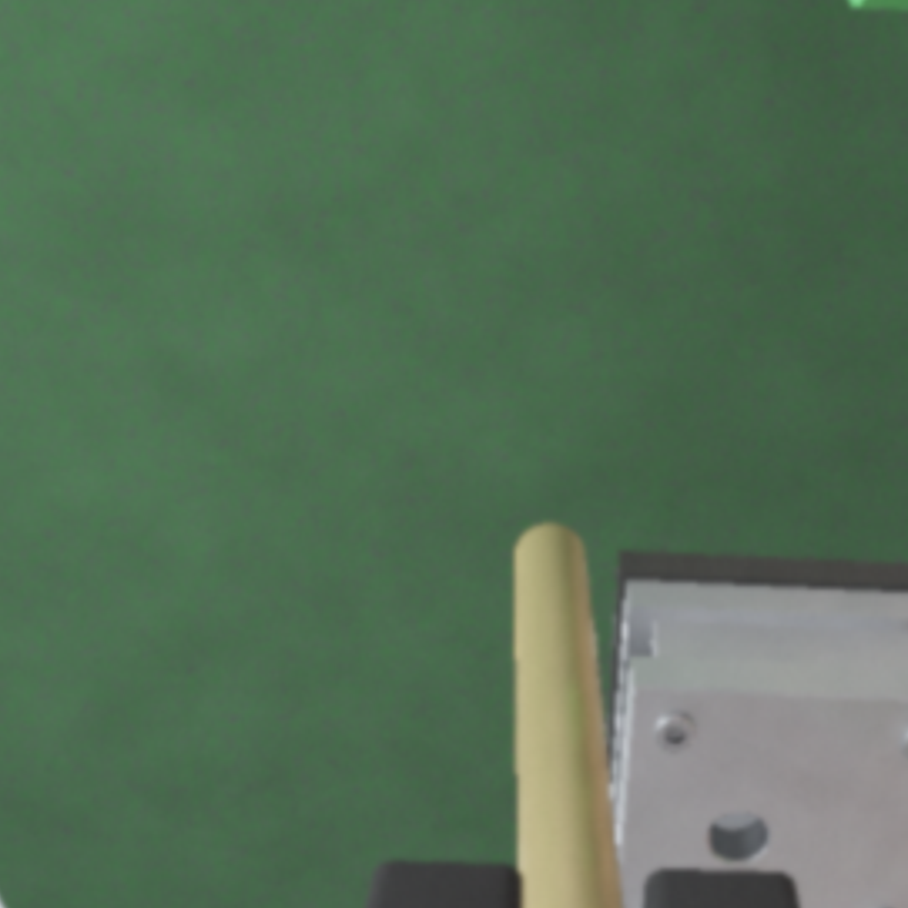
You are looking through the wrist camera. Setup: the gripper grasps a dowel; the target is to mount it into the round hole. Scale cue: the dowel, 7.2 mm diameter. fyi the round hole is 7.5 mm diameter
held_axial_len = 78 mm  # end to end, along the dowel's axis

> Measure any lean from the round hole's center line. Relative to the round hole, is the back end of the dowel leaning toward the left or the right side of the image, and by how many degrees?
Toward the right side, 3 degrees

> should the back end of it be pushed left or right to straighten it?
left

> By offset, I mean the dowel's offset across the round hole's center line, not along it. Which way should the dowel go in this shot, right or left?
It should go right.

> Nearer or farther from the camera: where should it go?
farther

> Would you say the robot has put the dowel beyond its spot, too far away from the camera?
No
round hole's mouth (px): [738, 838]
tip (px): [550, 557]
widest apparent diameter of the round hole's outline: 60 px
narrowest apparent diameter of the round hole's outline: 48 px
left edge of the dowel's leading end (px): [515, 560]
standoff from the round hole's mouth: 7.9 mm
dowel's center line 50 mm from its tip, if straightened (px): [532, 839]
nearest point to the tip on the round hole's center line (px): [743, 876]
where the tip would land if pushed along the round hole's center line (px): [552, 526]
